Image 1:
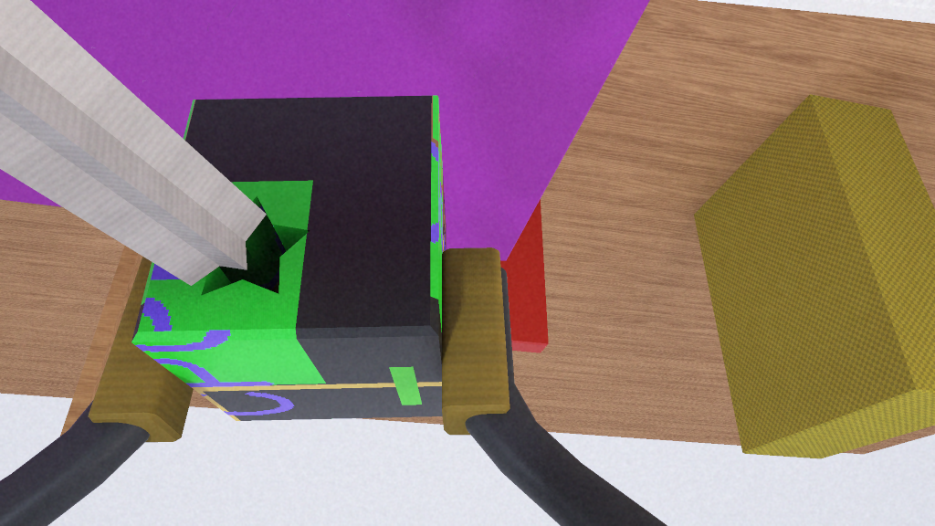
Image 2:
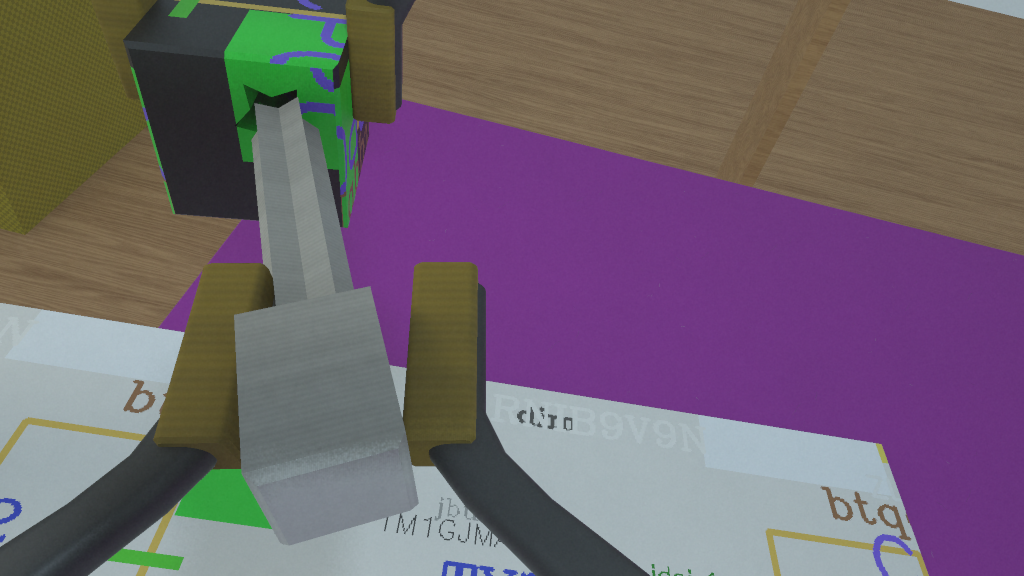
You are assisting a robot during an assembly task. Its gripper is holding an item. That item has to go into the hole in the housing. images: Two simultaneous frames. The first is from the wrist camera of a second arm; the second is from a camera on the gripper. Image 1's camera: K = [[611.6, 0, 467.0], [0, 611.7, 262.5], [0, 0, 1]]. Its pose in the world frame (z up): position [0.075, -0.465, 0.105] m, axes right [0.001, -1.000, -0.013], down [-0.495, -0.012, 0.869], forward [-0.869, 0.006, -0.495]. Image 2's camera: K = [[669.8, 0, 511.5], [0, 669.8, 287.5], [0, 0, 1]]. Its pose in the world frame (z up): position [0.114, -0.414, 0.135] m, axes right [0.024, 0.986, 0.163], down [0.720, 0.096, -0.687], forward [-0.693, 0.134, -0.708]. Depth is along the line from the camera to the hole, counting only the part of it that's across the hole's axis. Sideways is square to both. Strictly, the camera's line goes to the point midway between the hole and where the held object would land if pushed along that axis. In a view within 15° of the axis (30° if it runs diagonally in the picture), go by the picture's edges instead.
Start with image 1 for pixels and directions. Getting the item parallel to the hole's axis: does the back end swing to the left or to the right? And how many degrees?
13.7° right
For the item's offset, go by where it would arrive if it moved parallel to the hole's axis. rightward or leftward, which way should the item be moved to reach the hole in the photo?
rightward
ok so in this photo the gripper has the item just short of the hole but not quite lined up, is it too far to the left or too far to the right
too far to the left
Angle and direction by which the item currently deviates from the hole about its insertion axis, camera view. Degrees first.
6.7° counterclockwise
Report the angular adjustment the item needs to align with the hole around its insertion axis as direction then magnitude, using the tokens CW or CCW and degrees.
CW 6.7
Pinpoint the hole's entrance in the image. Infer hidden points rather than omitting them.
[247, 248]
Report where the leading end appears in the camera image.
[225, 243]
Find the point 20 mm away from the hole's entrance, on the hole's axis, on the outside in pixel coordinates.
[171, 127]
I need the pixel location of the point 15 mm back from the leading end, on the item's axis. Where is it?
[118, 163]
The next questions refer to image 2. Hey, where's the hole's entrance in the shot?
[274, 118]
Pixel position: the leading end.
[282, 123]
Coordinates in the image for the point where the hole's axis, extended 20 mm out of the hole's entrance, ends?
[243, 192]
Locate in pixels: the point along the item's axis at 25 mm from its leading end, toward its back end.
[297, 218]
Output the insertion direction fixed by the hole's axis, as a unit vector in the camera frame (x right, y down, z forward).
[-0.03, -0.71, 0.71]
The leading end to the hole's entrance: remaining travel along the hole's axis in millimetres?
2 mm
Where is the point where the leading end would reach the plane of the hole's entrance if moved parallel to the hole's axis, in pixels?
[285, 116]
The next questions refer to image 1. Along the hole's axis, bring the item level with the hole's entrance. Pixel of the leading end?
[231, 252]
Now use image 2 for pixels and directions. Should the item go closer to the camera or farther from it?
Farther
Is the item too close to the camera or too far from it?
Too close
